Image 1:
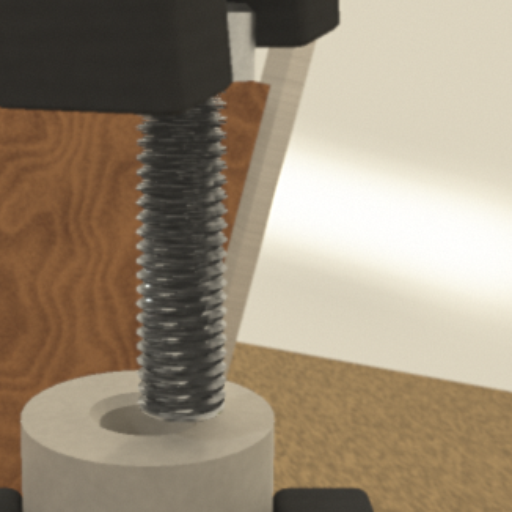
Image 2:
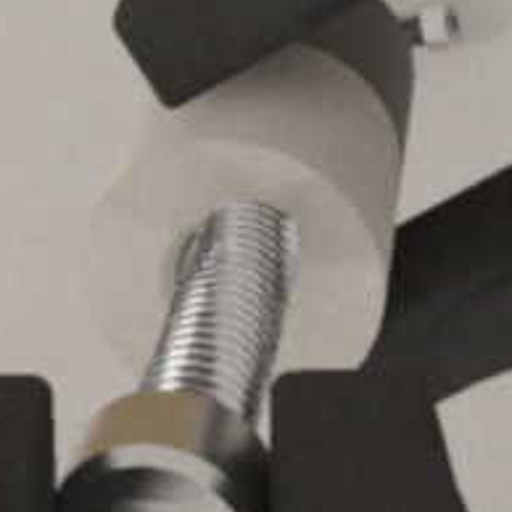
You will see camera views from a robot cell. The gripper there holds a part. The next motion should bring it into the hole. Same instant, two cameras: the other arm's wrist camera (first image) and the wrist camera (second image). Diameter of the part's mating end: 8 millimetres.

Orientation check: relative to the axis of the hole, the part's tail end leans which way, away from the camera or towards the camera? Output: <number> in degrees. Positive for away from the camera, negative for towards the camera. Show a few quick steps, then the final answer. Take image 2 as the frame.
Tip at (251, 240)
30 mm back along its center line: (172, 490)
If it were straight, that would be at (177, 485)
The difference has a component of 6.8 px away from the camera
At about 14.31 px/mm, that's 6.8 / 14.31 = 0.5 mm
Its tail end leans asin(0.5 / 30) = 1° that way, so its tip points towards the camera
So: 1
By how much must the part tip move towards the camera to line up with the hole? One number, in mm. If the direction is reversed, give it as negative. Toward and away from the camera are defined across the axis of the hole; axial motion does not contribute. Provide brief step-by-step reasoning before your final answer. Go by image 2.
Image 2: tip at (251, 240), hole at (229, 282)
Image 1: tip at (181, 408), hole at (147, 412)
Let g be the gap along the axis, d the offset away from image 2's camera, and s the offset to the right in image 2
s ≈ 0.7 mm
In image 2 it looks -3.4 mm out along the axis: 0.51 g + 0.86 d = -3.4
In image 1 it looks 0.4 mm out along the axis: 0.93 g + 0.27 d - 0.25 s = 0.4
Solving: g = 2.1 mm, d = -5.2 mm
So: -5.2
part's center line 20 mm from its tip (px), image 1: (181, 185)
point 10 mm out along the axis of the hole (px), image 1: (147, 308)
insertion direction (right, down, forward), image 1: [0.00, 0.98, 0.17]
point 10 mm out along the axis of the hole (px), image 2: (207, 352)
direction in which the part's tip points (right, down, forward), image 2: [0.20, -0.33, 0.92]
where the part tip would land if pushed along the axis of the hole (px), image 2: (255, 227)
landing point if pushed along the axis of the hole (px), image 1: (181, 430)
